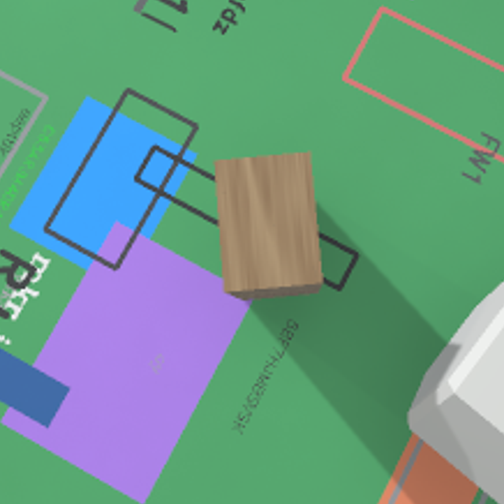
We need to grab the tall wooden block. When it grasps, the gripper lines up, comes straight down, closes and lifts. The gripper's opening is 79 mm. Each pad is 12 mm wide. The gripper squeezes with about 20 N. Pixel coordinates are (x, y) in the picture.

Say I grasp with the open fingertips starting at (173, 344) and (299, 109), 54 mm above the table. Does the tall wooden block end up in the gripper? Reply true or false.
false
